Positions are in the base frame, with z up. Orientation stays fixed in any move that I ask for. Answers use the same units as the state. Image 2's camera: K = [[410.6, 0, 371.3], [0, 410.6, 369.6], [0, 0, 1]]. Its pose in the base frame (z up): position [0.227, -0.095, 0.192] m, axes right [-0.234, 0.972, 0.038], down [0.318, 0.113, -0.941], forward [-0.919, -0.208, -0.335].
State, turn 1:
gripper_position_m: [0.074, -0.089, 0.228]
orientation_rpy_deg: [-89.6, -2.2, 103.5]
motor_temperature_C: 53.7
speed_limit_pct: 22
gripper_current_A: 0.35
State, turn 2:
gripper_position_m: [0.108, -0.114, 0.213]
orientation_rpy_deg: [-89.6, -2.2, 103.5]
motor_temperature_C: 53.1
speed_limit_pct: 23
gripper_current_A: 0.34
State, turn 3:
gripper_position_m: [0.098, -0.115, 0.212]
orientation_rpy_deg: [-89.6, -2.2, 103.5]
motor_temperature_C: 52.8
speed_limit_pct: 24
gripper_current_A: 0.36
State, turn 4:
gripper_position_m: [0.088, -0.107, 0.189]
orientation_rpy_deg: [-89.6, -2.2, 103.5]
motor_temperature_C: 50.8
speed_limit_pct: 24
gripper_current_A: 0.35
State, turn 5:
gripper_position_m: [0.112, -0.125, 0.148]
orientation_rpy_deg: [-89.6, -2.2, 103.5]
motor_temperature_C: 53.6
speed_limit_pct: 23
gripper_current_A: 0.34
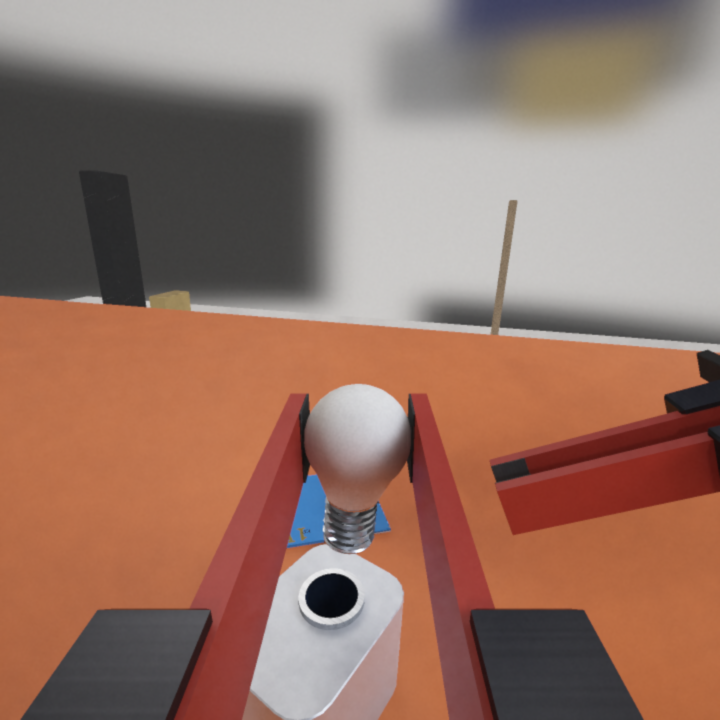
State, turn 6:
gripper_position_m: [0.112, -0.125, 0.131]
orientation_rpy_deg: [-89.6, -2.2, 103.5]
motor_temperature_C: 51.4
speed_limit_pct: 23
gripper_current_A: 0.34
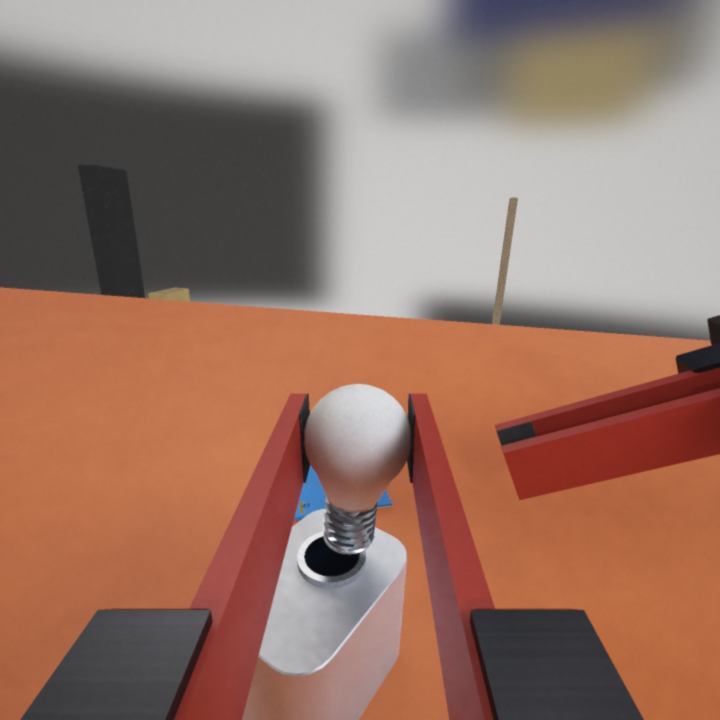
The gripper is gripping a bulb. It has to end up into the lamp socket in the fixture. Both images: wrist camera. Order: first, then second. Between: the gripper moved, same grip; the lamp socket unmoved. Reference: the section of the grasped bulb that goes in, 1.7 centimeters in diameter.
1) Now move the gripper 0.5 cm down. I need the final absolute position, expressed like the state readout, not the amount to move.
[0.112, -0.125, 0.126]

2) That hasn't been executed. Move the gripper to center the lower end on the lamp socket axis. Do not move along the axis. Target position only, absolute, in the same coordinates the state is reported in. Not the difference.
[0.114, -0.130, 0.131]

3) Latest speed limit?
23%

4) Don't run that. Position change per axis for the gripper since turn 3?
[0.014, -0.010, -0.081]
